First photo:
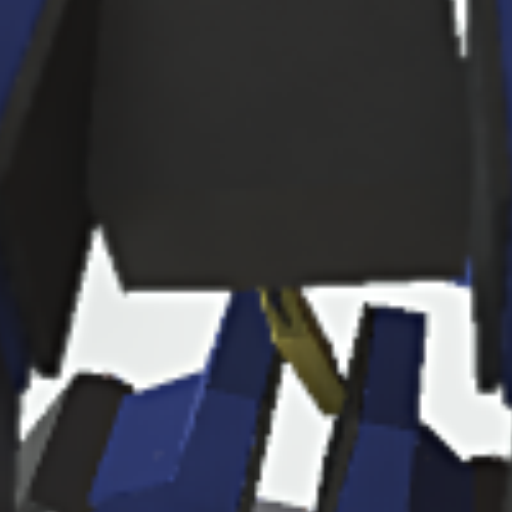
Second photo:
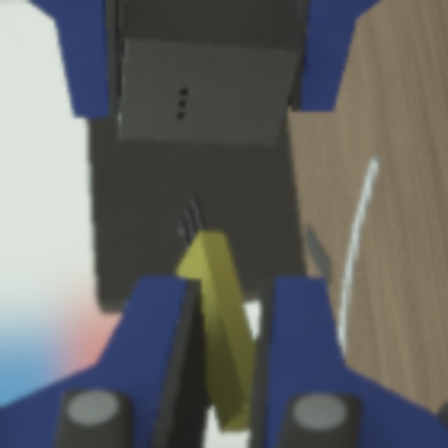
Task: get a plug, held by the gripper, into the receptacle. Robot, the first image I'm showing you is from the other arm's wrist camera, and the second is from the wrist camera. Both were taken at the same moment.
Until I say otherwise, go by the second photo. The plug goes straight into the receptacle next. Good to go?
No. Swing the plug's rear end 9° left and 3° to the near side, pivoting on its tip. Roll it 14° counterclockwise, as seen from its rear end. Then push it straight in.
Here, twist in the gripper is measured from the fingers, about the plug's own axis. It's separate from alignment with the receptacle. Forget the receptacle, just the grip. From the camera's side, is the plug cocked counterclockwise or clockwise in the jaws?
clockwise
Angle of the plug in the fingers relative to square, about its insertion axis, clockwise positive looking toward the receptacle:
+28°
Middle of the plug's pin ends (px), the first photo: (263, 271)
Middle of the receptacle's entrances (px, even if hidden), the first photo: (246, 158)
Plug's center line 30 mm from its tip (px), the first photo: (325, 377)
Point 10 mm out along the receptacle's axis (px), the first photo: (255, 217)
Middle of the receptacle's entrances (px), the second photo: (183, 104)
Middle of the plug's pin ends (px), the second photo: (188, 208)
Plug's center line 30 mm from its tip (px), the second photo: (242, 407)
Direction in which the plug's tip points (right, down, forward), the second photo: [-0.27, -0.80, 0.54]
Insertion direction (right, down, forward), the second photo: [-0.12, -0.79, 0.60]
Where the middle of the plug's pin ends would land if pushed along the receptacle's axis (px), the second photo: (183, 104)
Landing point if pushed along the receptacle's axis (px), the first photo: (246, 159)
